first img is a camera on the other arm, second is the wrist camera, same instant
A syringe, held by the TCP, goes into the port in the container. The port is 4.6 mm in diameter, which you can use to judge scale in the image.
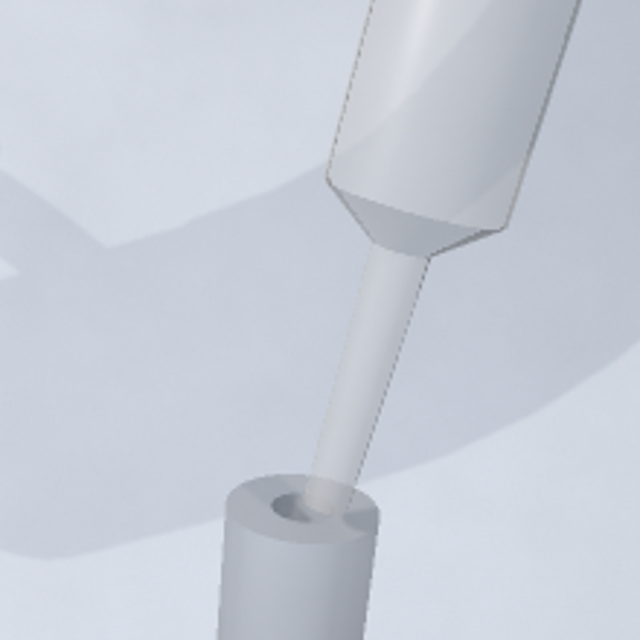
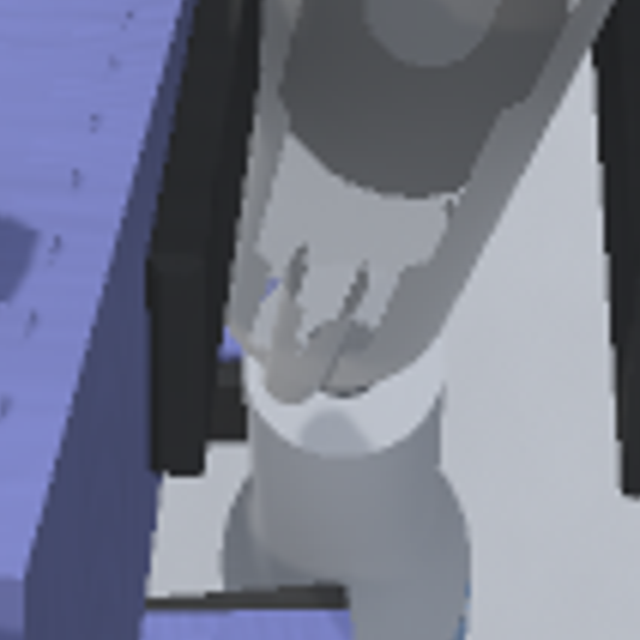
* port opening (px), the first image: (302, 507)
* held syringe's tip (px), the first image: (325, 505)
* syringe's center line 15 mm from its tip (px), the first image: (386, 298)
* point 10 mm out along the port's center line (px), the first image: (315, 378)
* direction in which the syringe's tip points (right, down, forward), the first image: [-0.24, 0.89, 0.40]
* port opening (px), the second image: (344, 357)
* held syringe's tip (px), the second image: (291, 375)
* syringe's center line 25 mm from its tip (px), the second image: (342, 237)
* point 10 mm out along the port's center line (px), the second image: (343, 277)
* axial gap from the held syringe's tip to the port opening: 1.8 mm
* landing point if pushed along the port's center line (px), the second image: (292, 389)
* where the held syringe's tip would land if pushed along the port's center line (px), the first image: (322, 528)
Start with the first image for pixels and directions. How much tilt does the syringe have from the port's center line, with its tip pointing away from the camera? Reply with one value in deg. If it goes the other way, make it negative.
-6
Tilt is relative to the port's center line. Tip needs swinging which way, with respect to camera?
Away from the camera.
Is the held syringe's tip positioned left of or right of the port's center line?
right
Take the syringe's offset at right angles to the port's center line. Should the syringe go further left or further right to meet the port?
left
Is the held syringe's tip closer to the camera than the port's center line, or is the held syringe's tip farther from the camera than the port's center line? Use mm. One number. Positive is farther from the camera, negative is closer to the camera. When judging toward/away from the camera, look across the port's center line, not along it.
-3.0
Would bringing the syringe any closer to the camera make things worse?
Yes
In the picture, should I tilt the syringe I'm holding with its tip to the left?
No
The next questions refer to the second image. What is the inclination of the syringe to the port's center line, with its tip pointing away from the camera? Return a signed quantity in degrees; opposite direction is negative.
9
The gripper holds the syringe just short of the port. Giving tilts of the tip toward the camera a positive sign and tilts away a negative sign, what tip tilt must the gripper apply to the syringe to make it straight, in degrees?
+9°
